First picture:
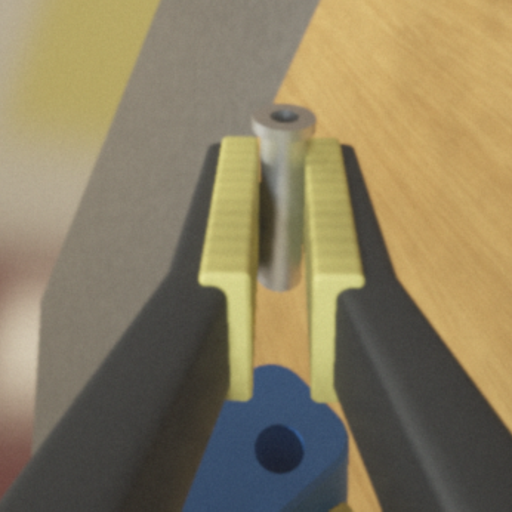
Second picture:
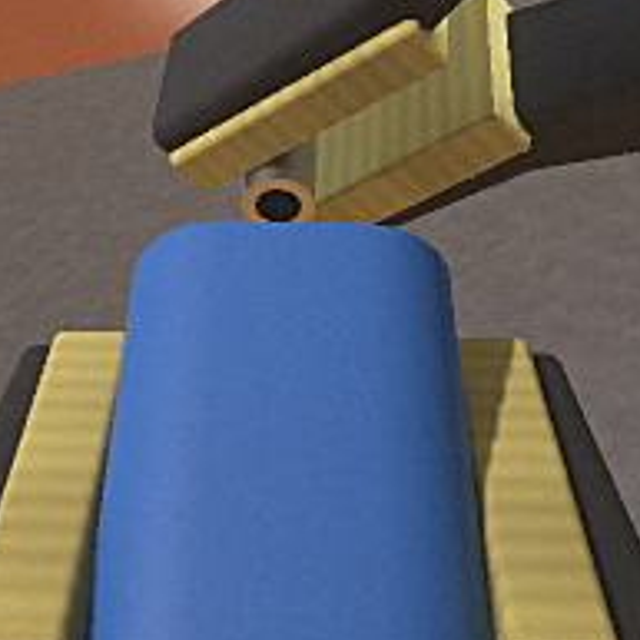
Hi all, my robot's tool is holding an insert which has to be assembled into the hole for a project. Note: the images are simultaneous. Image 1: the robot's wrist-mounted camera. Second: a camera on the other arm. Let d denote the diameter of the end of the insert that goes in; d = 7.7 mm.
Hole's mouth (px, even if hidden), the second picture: (337, 406)
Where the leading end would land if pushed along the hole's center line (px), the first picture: (280, 408)
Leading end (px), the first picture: (279, 275)
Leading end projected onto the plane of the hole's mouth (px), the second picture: (272, 440)
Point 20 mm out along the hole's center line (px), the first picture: (278, 349)
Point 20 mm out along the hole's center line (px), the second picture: (333, 231)

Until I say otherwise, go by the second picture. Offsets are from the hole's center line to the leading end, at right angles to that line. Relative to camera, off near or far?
Far

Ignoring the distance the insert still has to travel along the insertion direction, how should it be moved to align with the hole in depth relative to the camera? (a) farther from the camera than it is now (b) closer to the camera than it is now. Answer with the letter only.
b
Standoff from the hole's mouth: 28.0 mm
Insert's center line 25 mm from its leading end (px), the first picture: (283, 143)
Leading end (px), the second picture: (278, 206)
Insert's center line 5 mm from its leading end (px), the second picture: (279, 173)

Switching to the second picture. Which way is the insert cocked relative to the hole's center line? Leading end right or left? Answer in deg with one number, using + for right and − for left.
-1

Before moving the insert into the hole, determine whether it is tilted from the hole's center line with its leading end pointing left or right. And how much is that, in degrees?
Left, 1°
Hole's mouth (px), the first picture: (279, 448)
